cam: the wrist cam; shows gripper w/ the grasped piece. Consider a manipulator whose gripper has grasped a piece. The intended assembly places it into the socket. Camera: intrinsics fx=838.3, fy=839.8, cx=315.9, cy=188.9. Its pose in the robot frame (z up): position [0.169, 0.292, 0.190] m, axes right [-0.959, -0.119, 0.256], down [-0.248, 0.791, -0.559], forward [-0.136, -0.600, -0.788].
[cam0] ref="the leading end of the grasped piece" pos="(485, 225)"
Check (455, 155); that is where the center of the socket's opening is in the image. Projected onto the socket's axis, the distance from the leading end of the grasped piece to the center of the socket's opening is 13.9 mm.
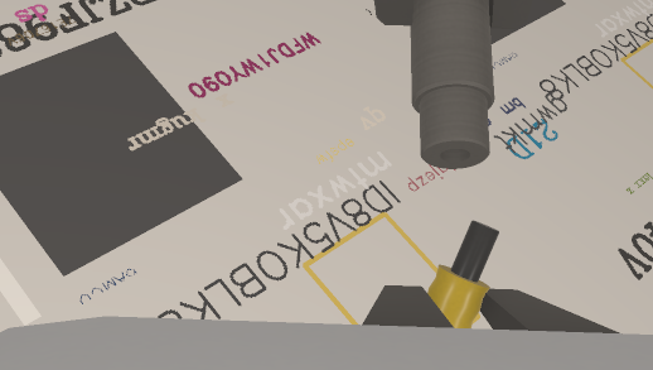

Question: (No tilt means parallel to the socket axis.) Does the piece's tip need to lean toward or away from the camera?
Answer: It needs to lean away from the camera.

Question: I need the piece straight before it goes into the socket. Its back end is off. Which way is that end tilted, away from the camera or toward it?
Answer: Away from the camera.

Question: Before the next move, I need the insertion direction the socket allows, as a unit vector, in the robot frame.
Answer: [0.14, -0.97, 0.21]

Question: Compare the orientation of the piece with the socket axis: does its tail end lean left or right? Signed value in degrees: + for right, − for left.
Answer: -25.5

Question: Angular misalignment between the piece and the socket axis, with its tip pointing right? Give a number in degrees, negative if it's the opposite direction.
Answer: 25.5

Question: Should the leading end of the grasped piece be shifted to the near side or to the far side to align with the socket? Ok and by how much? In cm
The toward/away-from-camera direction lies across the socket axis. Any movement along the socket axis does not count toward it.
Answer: 0.24 cm to the near side

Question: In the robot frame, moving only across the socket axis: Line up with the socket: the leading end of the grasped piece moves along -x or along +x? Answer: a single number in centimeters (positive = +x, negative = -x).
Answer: 0.56

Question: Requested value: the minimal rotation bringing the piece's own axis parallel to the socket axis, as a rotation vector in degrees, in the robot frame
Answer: [31, 8, 14]

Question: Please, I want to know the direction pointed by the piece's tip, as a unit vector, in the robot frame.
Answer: [-0.12, -0.72, 0.68]

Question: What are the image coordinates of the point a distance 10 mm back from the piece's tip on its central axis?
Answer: (465, 274)

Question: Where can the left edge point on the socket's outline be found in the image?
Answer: (439, 156)

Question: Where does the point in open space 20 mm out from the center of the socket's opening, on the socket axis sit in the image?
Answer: (459, 252)

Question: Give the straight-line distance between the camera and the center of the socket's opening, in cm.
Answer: 16.5 cm

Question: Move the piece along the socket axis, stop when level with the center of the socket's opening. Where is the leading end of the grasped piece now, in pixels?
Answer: (482, 159)

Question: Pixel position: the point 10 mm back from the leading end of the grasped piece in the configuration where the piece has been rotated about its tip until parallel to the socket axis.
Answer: (488, 276)

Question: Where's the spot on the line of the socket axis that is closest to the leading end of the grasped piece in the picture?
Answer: (457, 222)
